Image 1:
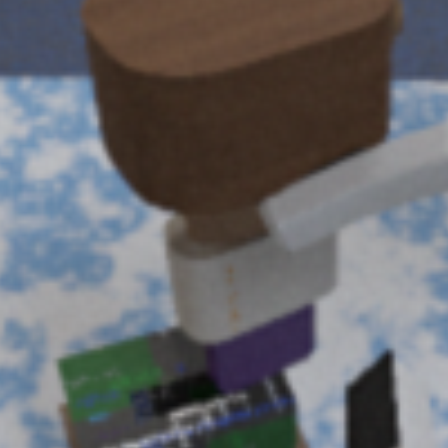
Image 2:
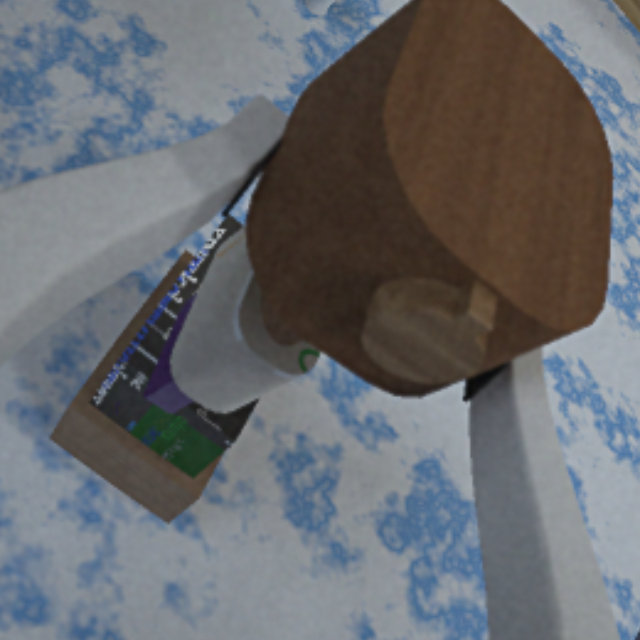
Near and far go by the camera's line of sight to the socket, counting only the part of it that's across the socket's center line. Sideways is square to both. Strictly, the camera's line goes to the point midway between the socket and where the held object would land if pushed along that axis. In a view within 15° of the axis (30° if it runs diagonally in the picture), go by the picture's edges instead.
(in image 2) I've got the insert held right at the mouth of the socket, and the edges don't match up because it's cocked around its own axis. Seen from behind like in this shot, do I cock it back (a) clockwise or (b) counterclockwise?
a
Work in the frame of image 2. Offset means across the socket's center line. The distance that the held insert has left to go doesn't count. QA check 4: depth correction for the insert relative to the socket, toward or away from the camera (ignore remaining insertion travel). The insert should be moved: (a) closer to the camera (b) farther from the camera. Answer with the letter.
b
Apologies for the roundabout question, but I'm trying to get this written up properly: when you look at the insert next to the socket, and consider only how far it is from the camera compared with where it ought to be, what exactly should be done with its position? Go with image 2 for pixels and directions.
Move it farther from the camera
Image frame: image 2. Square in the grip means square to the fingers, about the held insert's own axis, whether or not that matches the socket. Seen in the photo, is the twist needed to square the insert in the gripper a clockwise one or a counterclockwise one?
It's a clockwise twist.
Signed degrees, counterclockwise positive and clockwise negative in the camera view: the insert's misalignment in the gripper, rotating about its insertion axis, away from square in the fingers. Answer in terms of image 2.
10°
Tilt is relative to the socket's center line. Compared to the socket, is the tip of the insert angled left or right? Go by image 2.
Left.
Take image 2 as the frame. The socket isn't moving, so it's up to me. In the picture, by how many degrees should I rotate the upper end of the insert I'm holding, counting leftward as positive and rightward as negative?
9°
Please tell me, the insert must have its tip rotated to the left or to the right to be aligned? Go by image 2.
To the right.
